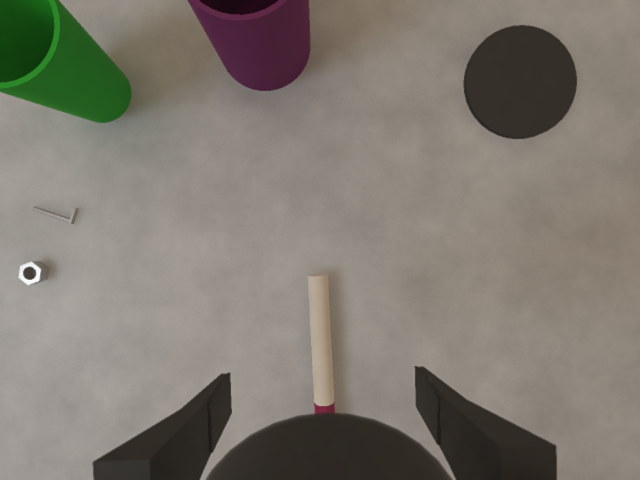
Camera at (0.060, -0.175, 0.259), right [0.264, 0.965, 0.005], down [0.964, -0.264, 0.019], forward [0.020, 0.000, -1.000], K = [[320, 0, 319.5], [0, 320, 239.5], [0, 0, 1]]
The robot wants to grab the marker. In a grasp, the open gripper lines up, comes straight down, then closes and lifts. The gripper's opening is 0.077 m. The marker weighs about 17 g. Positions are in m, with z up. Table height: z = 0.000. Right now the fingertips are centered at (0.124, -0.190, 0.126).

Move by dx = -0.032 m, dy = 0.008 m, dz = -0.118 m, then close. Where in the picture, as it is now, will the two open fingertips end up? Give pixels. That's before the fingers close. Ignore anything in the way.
(271, 276) and (369, 273)

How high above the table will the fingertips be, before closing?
0.008 m

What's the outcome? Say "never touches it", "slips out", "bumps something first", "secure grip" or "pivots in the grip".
secure grip

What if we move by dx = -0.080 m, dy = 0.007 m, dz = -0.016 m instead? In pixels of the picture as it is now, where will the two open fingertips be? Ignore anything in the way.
(207, 206) and (373, 201)

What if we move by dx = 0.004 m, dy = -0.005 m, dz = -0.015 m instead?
(232, 386) and (397, 380)
